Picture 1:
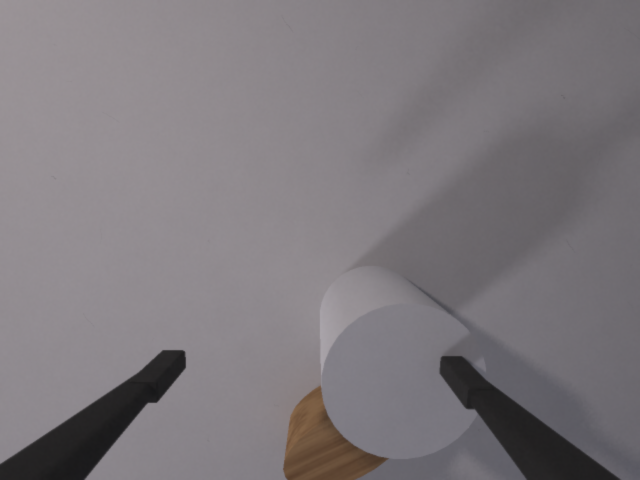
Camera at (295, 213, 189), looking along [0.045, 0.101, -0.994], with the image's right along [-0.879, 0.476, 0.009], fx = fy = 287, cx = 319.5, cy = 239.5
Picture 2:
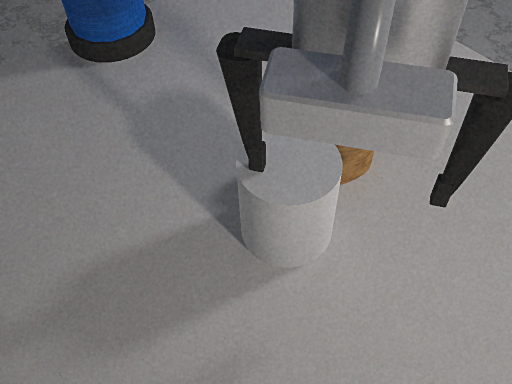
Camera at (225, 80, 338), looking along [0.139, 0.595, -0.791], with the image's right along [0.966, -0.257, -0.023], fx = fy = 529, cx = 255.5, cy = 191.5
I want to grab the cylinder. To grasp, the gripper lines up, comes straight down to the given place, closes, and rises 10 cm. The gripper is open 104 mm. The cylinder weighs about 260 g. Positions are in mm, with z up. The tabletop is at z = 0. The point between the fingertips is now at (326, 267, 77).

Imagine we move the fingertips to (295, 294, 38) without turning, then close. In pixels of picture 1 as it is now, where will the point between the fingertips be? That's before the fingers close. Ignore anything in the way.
(388, 338)

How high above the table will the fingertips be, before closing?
38 mm

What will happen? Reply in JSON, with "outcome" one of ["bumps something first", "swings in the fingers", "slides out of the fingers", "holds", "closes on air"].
{"outcome": "holds"}

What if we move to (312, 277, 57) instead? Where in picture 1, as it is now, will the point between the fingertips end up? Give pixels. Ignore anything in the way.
(351, 344)

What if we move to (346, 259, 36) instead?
(276, 327)
